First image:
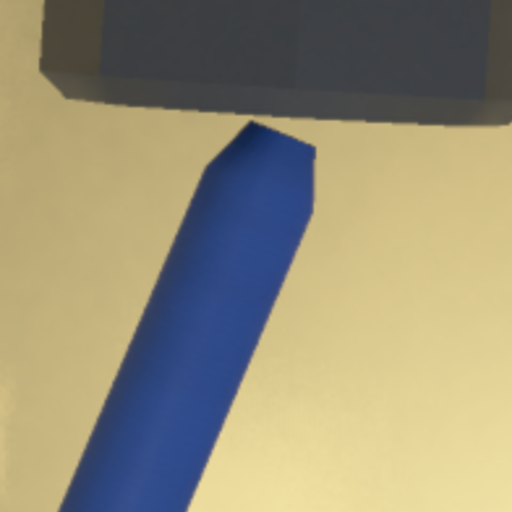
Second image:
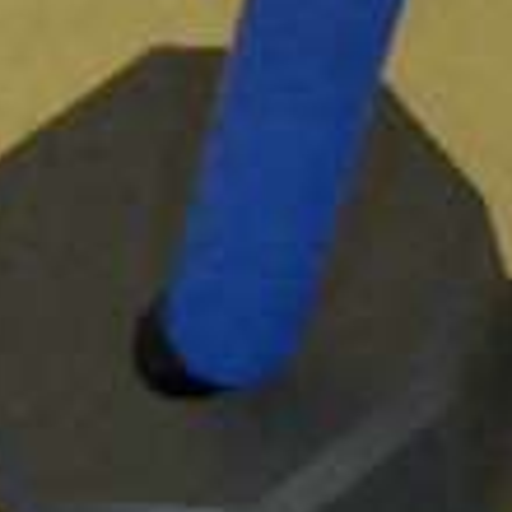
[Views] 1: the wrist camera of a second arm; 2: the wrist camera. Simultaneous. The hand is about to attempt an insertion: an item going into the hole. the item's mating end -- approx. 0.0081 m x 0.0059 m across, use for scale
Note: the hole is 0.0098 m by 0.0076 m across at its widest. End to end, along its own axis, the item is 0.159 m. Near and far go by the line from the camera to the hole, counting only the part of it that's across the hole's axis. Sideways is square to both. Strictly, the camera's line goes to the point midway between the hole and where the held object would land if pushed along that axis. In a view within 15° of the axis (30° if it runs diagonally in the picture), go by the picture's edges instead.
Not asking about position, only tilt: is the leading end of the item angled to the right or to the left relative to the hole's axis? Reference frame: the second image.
left
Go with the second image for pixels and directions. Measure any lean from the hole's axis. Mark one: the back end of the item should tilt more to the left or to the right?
left
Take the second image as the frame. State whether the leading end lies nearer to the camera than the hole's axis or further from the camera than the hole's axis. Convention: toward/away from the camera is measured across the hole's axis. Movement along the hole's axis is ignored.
nearer
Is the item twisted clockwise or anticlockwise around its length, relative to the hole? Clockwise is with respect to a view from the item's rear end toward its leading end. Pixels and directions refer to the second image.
clockwise
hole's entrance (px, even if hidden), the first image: (287, 113)
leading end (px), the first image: (283, 133)
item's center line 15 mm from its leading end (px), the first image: (193, 344)
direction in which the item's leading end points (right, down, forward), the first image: [0.39, -0.92, 0.08]
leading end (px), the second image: (221, 355)
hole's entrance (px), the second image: (214, 333)
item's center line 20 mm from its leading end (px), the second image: (274, 171)
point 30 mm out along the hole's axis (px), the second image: (104, 85)
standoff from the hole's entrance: 1.3 mm
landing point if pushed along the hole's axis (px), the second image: (225, 364)
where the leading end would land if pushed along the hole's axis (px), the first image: (284, 114)
